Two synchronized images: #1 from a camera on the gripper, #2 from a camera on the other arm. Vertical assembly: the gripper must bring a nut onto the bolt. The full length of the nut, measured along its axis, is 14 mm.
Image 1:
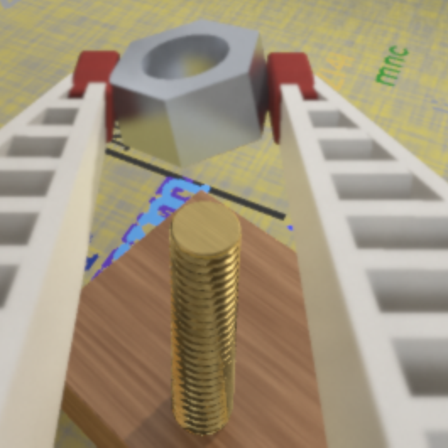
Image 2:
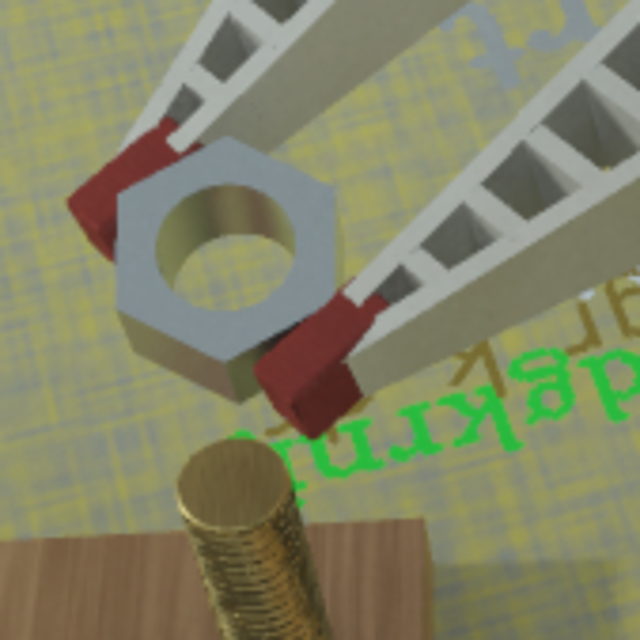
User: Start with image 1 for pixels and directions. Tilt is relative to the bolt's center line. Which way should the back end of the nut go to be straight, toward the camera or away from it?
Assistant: Toward the camera, by 7°.
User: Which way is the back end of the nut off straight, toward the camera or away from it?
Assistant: Away from the camera, by 7°.
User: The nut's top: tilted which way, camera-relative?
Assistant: Away from the camera.
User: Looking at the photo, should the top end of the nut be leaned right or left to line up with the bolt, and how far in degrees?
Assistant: Right, 12°
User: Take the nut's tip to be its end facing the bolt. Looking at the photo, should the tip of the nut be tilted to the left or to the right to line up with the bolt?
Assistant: To the left.
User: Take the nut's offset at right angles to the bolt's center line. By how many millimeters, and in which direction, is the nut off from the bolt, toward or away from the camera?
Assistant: 7.4 mm toward the camera
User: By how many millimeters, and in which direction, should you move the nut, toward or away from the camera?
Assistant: 7.4 mm away from the camera
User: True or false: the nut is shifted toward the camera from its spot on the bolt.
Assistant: True
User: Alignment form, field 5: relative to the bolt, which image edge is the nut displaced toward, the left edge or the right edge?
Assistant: Left edge
